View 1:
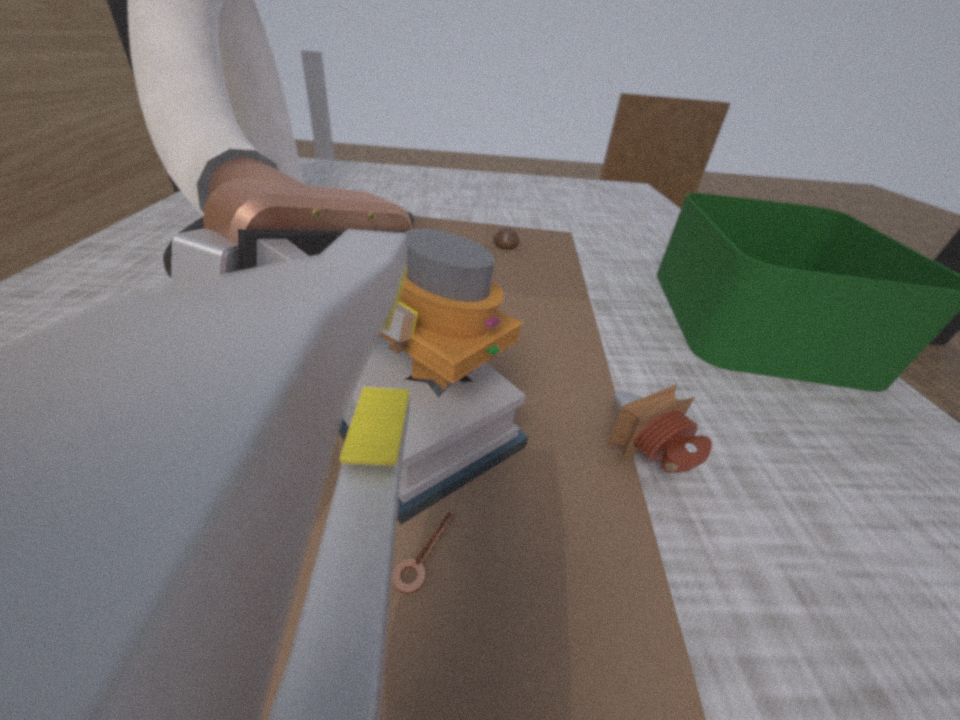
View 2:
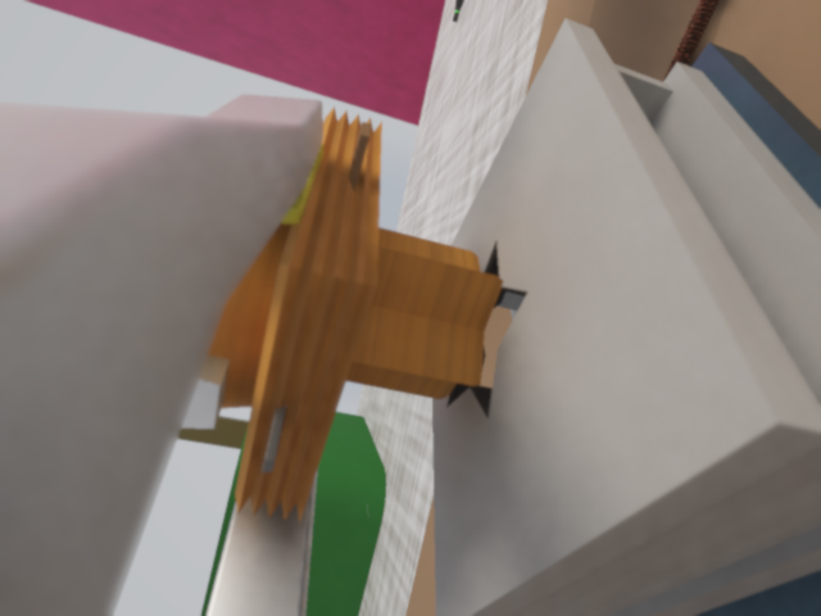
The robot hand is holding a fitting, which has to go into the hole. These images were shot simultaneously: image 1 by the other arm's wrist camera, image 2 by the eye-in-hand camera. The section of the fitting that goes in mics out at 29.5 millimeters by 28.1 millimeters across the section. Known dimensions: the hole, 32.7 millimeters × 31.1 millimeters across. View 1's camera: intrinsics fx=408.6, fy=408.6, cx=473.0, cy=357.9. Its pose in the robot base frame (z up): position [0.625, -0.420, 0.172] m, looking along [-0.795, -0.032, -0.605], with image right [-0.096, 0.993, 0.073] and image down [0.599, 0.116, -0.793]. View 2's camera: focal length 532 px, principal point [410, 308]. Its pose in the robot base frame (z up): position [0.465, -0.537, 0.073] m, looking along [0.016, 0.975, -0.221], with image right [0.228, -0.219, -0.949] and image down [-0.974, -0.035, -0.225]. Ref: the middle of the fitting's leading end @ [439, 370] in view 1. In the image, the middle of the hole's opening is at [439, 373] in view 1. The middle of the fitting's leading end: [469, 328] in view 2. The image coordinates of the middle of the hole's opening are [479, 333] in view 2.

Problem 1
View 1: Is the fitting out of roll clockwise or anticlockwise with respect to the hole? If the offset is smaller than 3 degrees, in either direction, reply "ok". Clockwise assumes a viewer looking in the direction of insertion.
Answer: Anticlockwise
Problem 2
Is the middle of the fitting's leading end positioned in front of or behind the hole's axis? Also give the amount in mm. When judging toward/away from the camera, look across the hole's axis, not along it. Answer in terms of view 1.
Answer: In front, 0.5 mm
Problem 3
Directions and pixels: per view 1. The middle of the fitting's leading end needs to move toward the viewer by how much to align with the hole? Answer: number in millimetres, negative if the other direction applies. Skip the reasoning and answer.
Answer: -0.5
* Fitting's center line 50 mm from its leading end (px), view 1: [445, 281]
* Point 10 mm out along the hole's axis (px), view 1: [440, 357]
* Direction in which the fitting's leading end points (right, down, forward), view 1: [-0.09, 0.79, 0.60]
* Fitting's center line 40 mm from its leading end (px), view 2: [251, 278]
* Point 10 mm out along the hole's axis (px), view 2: [429, 321]
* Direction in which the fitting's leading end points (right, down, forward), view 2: [0.95, 0.22, 0.20]
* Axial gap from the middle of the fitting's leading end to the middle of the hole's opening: 2.0 mm
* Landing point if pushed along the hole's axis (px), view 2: [479, 330]
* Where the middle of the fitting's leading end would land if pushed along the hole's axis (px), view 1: [439, 373]
